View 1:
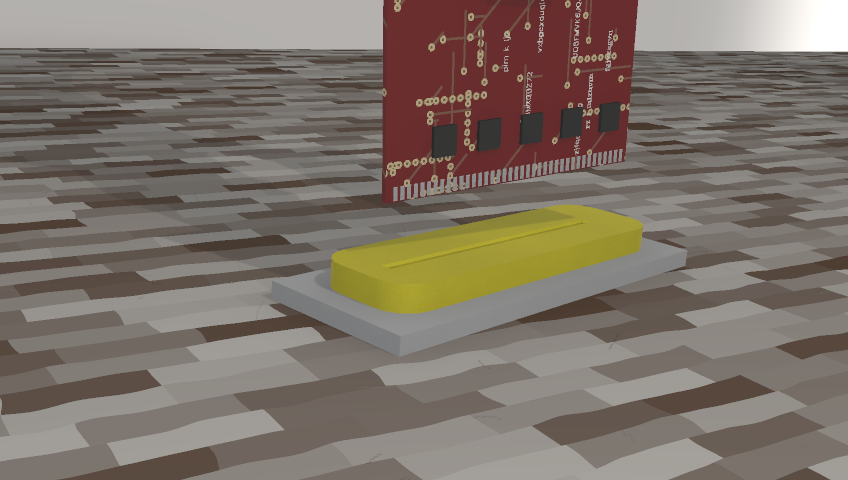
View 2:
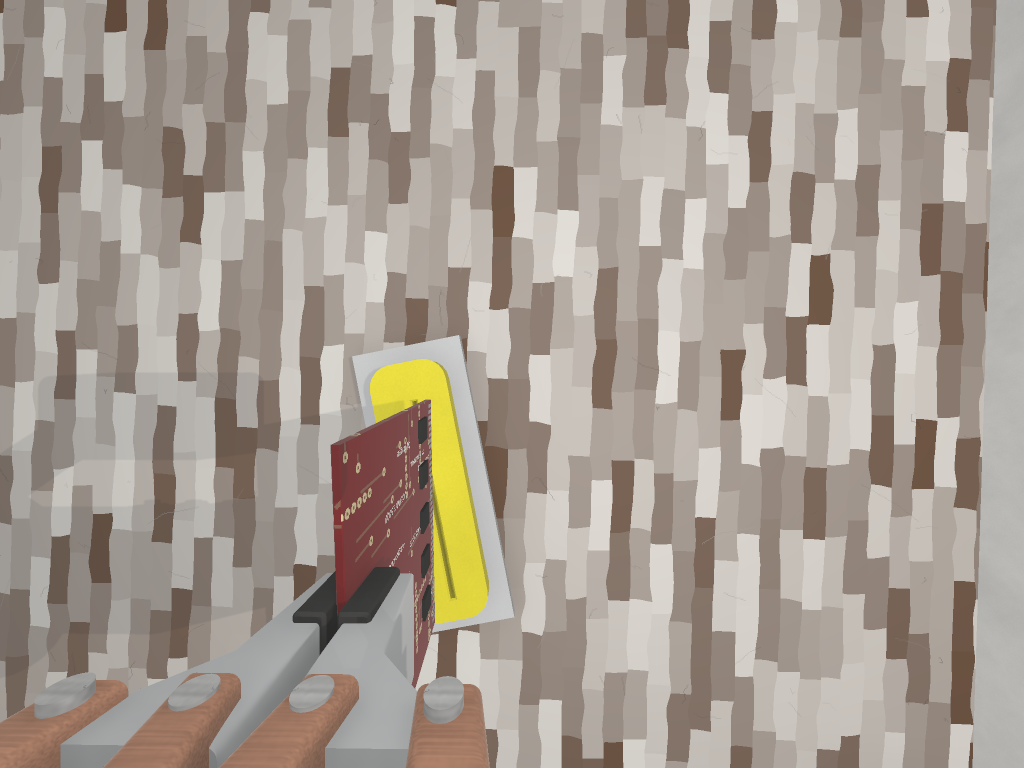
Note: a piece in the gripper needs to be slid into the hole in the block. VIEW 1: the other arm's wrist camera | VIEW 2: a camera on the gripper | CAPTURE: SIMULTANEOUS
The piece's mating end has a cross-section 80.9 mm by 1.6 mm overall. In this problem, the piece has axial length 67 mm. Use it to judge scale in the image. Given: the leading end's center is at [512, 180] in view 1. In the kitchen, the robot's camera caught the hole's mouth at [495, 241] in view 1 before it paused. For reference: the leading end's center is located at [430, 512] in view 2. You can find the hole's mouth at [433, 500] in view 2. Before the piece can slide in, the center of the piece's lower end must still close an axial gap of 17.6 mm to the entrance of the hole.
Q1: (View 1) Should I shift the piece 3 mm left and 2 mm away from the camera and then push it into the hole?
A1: No. Tilt the piece's tail end 3 degrees right and 3 degrees away from the camera, pivoting on its leading end. Twist it 11 degrees counterclockwise, as seen from its tail end. Then make that move, and push it straight in.
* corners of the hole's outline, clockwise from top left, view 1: [389, 264], [579, 220], [584, 222], [394, 266]
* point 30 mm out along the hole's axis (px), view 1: [505, 132]
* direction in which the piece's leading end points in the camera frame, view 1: [-0.02, 0.95, 0.32]
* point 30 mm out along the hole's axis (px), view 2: [411, 529]
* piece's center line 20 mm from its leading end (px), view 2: [415, 540]
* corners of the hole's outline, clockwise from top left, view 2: [412, 405], [416, 404], [454, 594], [449, 595]
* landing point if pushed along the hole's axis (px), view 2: [441, 497]
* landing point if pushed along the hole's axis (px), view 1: [506, 244]
